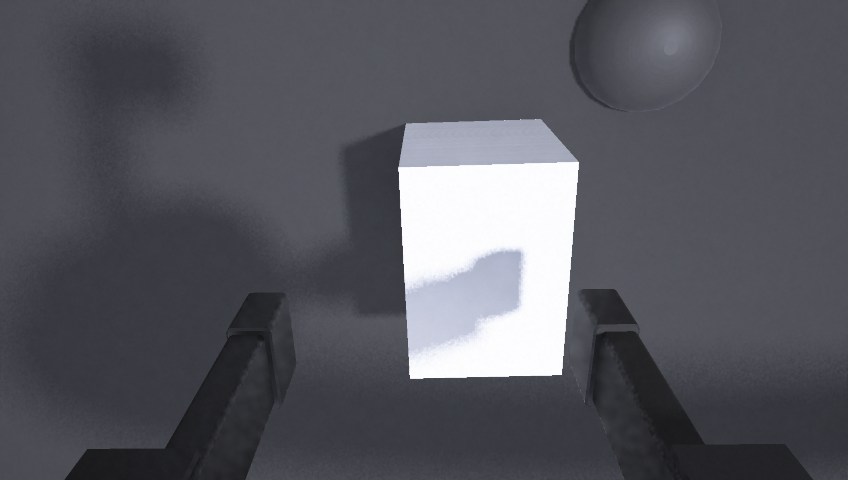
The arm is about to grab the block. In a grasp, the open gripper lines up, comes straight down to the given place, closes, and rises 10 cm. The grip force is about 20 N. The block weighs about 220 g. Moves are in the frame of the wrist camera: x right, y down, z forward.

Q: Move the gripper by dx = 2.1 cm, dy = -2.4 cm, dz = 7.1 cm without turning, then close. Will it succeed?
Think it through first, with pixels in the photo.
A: Open fingertips: (391, 236) and (578, 234)
Their height above the table: 2.3 cm
Way in: clear.
The fingers overlap it by 3.7 cm from their tips.
Width at the pads: 5.2 cm
Once gripped, the pads press on it head-on.
Weight: about 220 g
Center of mass: (479, 241), 0.2 cm horizontally from the middle of where it's gripped
The pads can hold that.
Answer: Yes
